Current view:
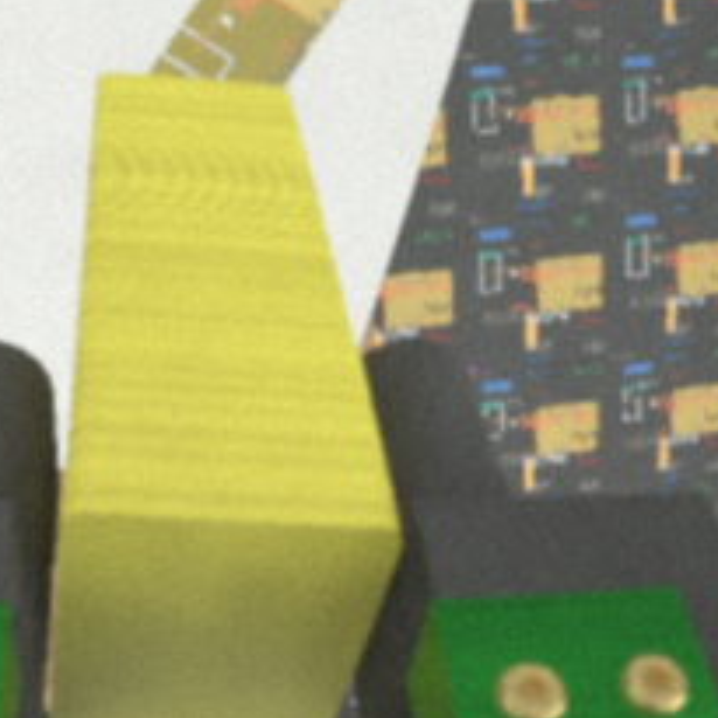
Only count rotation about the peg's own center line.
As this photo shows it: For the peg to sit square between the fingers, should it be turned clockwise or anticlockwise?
anticlockwise
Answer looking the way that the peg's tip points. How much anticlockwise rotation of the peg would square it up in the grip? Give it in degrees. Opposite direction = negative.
5
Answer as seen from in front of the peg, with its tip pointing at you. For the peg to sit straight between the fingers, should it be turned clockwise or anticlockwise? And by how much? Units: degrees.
clockwise, 5 degrees
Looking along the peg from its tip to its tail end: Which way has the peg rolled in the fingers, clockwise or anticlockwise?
anticlockwise
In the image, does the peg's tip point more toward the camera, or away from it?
away
